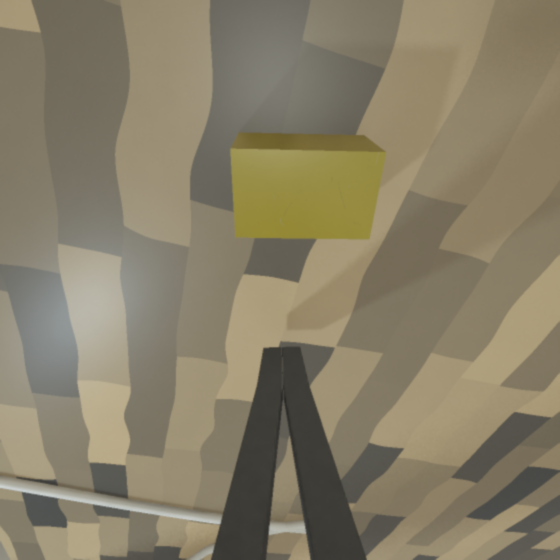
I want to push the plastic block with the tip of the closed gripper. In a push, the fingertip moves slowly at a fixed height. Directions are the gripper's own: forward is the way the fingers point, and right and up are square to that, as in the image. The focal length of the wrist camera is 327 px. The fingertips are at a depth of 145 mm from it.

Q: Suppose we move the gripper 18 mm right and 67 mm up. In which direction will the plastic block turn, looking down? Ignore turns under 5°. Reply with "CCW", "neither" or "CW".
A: CCW

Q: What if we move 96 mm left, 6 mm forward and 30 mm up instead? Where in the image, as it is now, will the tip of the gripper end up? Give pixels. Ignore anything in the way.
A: [45, 298]
